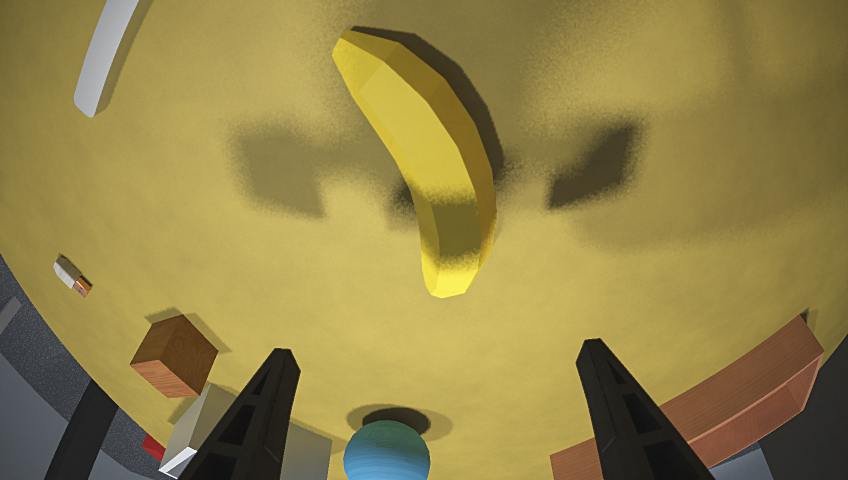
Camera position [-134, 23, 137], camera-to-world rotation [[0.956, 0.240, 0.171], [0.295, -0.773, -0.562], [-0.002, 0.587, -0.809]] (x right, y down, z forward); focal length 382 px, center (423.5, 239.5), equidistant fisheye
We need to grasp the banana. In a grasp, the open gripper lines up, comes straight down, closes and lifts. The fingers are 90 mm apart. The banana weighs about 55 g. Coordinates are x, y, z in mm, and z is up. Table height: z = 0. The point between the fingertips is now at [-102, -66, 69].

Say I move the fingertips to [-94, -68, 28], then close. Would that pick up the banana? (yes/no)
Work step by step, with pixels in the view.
Open fingertips: [340, 283] and [566, 275]
Their height above the table: 28 mm
Way in: clear.
Between the pads: nothing. They close 2 mm short of it.
Answer: no

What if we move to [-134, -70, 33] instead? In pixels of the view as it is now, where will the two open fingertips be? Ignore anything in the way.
[240, 270] and [473, 265]

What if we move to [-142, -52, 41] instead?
[211, 243] and [471, 233]

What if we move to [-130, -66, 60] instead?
[223, 317] and [496, 316]

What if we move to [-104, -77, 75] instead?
[284, 389] and [561, 383]
